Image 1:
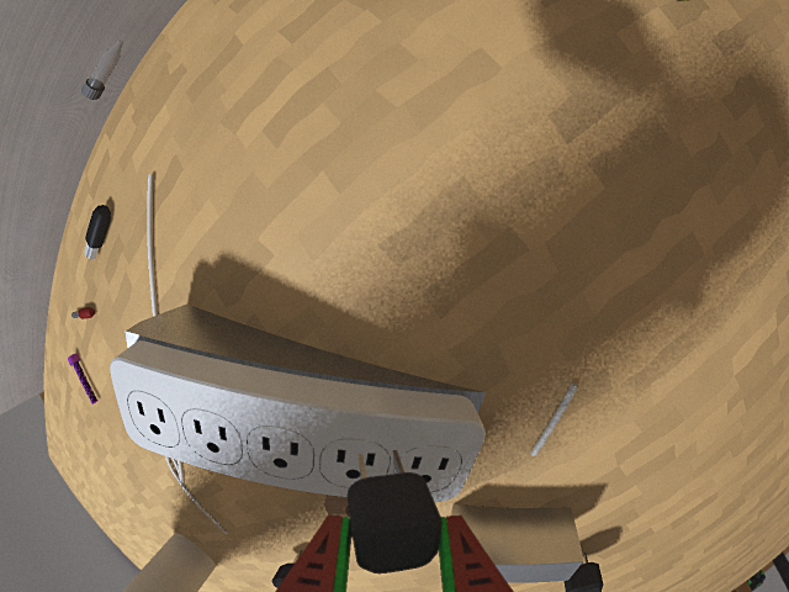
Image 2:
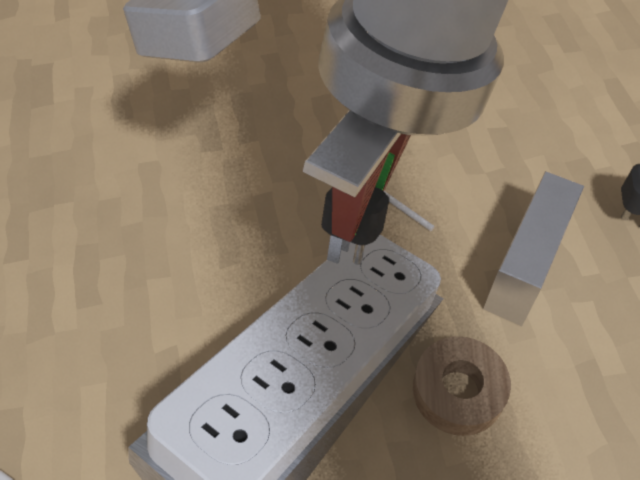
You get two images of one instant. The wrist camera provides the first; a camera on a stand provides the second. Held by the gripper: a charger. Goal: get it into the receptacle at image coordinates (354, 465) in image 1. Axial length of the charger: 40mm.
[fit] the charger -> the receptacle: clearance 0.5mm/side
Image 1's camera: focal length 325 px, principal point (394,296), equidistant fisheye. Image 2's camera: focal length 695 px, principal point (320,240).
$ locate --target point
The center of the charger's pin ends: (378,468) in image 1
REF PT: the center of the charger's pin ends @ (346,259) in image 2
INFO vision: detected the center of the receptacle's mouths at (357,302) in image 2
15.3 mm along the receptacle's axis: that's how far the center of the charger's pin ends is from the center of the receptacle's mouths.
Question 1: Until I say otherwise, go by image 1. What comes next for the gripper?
Swing the charger's tail end 7° left and 6° farther from the camera, pivoting on its tip. Twist it 11° clockwise, as seen from its tail end. Move the charger 9.7 mm left and 15.0 mm farther from the camera. Then guide it straight in.
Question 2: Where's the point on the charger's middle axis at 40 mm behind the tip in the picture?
(400,551)
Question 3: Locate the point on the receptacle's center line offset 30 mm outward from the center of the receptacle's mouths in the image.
(352,520)
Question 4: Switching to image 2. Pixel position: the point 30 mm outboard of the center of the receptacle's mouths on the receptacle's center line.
(370,262)
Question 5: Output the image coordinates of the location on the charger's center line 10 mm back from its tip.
(349,243)
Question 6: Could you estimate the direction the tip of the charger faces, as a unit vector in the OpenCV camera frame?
[-0.12, 0.83, 0.55]
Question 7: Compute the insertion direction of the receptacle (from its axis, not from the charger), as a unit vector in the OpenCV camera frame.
[-0.17, 0.73, 0.67]
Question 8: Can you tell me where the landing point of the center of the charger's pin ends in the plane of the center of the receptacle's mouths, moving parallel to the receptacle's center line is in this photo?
(341,279)
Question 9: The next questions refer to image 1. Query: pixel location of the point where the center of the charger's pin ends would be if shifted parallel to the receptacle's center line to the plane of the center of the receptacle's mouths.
(377,441)
